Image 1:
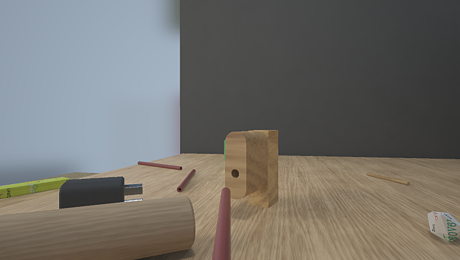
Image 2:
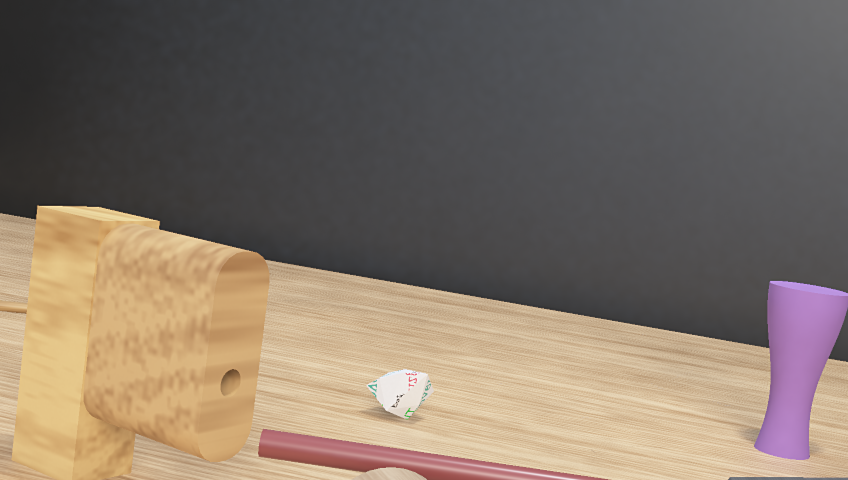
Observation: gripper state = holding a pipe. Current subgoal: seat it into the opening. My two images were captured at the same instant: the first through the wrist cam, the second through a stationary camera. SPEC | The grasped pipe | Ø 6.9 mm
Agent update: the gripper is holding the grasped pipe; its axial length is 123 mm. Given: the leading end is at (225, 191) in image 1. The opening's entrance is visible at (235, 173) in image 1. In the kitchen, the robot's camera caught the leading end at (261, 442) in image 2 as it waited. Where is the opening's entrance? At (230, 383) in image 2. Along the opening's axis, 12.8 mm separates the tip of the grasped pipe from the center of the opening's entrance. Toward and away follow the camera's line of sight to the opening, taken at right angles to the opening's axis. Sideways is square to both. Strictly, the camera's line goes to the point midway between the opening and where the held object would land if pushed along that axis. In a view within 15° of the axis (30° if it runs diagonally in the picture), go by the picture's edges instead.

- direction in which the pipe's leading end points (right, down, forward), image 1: [0.00, 0.00, 1.00]
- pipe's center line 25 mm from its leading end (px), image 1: (225, 201)
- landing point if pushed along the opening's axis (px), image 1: (234, 188)
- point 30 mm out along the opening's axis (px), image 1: (213, 180)
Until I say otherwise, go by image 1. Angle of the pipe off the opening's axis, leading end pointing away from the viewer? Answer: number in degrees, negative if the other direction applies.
29
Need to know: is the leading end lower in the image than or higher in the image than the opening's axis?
lower
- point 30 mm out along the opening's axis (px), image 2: (323, 413)
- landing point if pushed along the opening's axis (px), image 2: (223, 429)
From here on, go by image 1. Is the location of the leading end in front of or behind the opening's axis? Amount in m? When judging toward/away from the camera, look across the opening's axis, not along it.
behind, 0.005 m
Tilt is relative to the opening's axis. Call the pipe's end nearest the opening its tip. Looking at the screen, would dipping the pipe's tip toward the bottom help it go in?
Yes
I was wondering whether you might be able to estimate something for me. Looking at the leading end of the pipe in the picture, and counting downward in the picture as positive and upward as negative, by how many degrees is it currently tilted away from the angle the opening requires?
-11°
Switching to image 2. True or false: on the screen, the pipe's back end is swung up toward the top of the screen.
True
